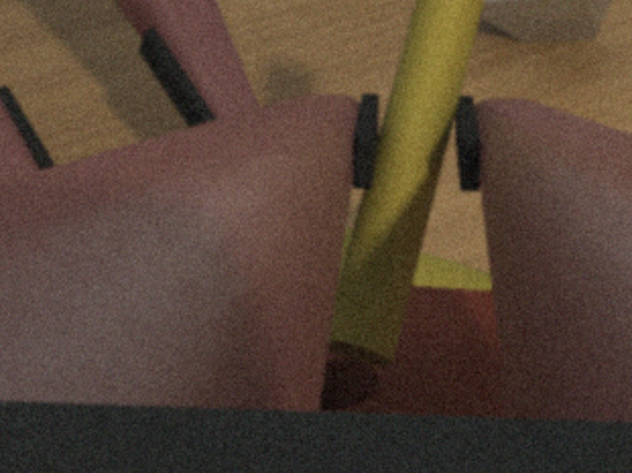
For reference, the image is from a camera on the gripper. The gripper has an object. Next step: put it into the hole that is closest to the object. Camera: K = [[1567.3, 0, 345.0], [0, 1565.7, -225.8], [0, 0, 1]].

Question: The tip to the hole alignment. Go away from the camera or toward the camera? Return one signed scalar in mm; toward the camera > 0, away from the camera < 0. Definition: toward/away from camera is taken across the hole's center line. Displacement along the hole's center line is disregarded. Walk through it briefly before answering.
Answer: Tip at (356,353), hole at (334,383)
Gap along the axis ≈ 3.9 mm
Pushed straight in, it lands at (356,397)
Its miss has a component of 13.9 px toward the camera
Scale that way ≈ 4.31 px/mm
Offset = 13.9 / 4.31 = 3.2 mm
Answer: -3.2

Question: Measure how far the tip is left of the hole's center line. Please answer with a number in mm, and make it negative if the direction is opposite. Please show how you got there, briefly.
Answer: Tip at (356,353), hole at (334,383)
Gap along the axis ≈ 3.9 mm
Pushed straight in, it lands at (356,397)
Its miss has a component of 21.4 px right
Scale that way ≈ 11.25 px/mm
Offset = 21.4 / 11.25 = 1.9 mm
Answer: -1.9

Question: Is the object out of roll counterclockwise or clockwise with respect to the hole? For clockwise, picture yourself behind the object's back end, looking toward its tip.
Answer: counterclockwise

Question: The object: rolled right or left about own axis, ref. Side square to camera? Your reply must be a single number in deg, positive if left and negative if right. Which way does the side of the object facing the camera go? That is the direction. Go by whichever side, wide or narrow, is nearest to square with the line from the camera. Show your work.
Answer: Across its tip, its midline runs from (321,343) to (391,364)
Square to the camera, that would run from (321,343) to (391,364)
So it's rolled about 0°
Answer: 0

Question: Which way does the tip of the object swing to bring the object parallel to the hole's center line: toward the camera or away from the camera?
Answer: away

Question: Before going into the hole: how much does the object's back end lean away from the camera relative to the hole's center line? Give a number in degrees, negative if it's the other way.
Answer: 27

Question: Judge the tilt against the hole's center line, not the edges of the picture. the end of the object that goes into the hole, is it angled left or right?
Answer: left

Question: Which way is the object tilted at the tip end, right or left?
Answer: Left
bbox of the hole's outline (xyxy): [289, 359, 379, 409]
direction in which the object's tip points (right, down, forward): [-0.27, 0.85, -0.45]
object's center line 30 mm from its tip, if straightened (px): (361,12)
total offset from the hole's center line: 3.7 mm
